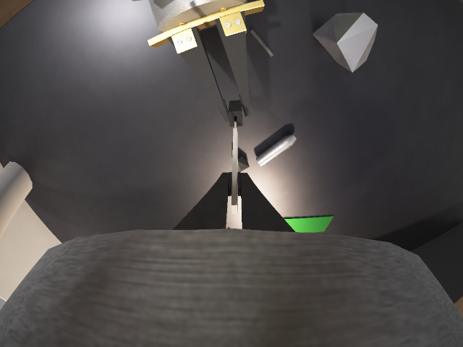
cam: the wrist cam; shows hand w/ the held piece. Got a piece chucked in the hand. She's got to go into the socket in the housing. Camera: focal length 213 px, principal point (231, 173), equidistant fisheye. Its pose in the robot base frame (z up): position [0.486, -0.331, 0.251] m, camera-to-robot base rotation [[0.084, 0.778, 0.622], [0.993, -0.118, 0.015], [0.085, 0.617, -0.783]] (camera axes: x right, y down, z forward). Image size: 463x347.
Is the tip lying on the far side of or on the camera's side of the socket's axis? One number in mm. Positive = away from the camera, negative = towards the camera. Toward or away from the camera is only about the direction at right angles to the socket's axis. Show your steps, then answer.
Tip at (235, 123), socket at (235, 118)
Gap along the axis ≈ 1.8 mm
Pushed straight in, it lands at (235, 122)
Its miss has a component of 3.9 px away from the camera
Scale that way ≈ 1.13 px/mm
Offset = 3.9 / 1.13 = 3.5 mm
Answer: 3.5
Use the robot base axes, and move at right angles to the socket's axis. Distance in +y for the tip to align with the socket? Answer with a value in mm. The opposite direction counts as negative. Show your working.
Move right ≈ 0.0 mm, along [0.09, 0.99, 0.11]
Move away from the camera ≈ -3.5 mm, along [1.00, -0.08, -0.03]
y: 0.0 × 0.99 + -3.5 × -0.08 = 0.3 mm
Answer: 0.3
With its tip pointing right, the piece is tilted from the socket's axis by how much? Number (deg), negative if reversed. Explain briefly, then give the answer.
Tip at (235, 123)
50 mm back along its center line: (235, 162)
If it were straight, that would be at (234, 162)
The difference has a component of 0.2 px right
At about 1.7 px/mm, that's 0.2 / 1.7 = 0.1 mm
Its back end leans asin(0.1 / 50) = 0° that way
Answer: 0
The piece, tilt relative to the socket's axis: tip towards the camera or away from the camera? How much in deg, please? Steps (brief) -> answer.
If it were straight, the piece would be seen about 27° from end-on
It's seen about 27° from end-on
Its back end leans 27 - 27 = 0°
Answer: 0 deg
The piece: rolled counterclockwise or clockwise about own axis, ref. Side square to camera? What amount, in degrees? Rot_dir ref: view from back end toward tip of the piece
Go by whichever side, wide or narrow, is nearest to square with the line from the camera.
Unclear from this view: somewhere between 17 deg clockwise and 29 deg counterclockwise. I'd look again from closer, or from another side.
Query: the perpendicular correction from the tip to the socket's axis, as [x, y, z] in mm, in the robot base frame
[-3.5, 0.3, 0.1]
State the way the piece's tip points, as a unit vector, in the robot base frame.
[-0.02, 0.11, -0.99]
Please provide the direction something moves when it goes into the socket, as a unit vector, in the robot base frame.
[-0.02, 0.11, -0.99]
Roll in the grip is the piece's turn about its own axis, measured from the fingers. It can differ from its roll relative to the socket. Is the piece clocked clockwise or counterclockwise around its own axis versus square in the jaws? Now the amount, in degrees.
Can't tell exactly from this view: somewhere between 22 deg clockwise and 24 deg counterclockwise. A closer look or another angle would help.
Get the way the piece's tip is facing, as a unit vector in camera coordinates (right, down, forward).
[0.02, -0.64, 0.77]
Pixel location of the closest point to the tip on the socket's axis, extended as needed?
(235, 119)
